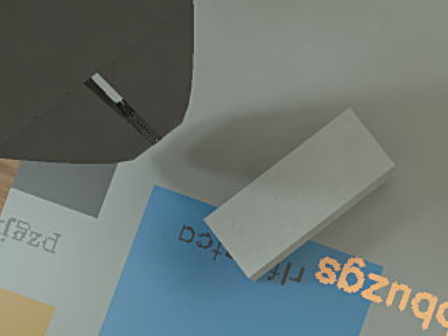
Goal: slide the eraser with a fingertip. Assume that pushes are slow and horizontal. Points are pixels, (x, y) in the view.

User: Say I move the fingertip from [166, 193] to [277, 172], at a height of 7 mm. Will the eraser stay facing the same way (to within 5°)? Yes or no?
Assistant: Yes
